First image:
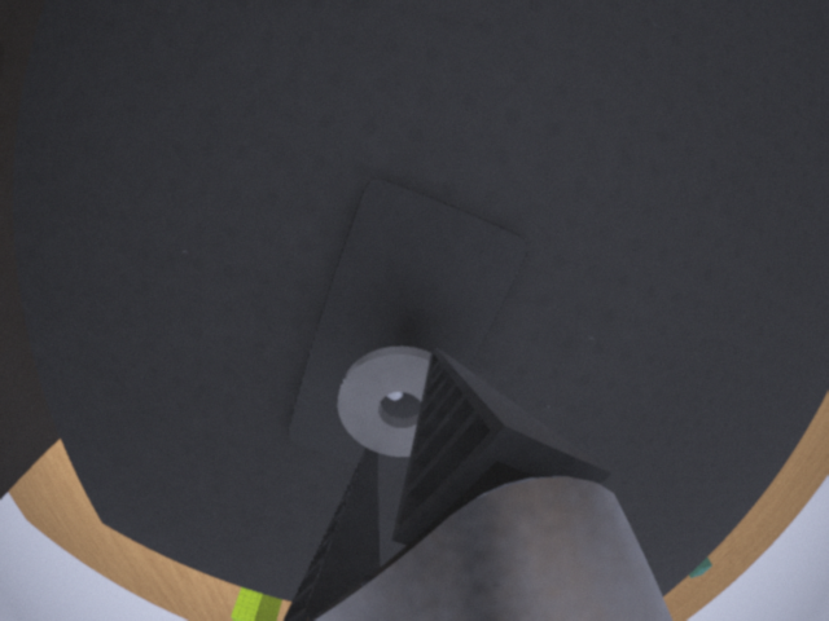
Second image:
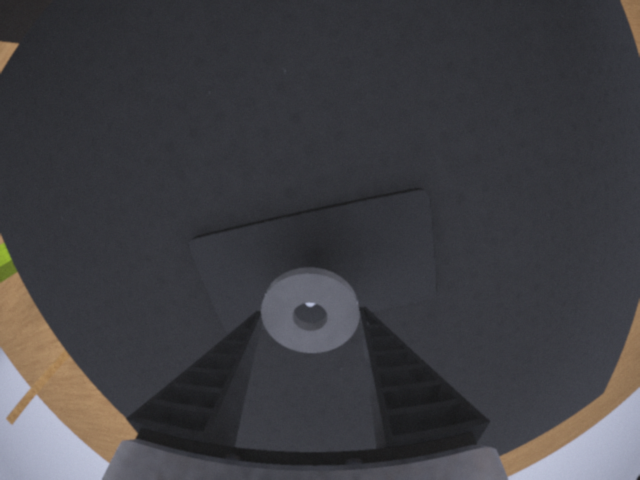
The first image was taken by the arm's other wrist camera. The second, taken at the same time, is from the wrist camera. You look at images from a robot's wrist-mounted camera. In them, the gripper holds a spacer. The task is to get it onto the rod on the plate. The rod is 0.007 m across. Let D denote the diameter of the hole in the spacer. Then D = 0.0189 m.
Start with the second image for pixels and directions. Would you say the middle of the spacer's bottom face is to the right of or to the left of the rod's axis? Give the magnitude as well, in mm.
0.6 mm right

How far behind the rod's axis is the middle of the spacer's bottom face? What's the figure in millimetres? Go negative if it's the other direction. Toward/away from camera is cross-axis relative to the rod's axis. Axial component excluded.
3.6

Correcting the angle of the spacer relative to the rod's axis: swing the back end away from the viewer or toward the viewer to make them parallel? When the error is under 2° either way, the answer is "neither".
neither
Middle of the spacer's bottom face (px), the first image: (401, 400)
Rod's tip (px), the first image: (394, 395)
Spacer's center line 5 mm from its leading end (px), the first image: (401, 407)
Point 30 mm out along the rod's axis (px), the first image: (389, 440)
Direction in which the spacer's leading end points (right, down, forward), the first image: [0.02, -0.35, 0.94]
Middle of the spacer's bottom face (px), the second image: (310, 309)
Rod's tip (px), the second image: (310, 302)
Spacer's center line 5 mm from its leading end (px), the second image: (310, 314)
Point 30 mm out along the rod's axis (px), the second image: (306, 337)
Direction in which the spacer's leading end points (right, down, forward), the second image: [0.02, -0.35, 0.94]
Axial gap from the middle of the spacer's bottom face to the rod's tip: 1.7 mm
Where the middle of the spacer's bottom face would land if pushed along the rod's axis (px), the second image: (310, 307)
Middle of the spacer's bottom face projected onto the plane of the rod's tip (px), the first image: (401, 398)

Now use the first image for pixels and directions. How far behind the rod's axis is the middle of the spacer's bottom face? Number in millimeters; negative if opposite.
1.5

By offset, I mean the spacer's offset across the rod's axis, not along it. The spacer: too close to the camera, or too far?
Too far
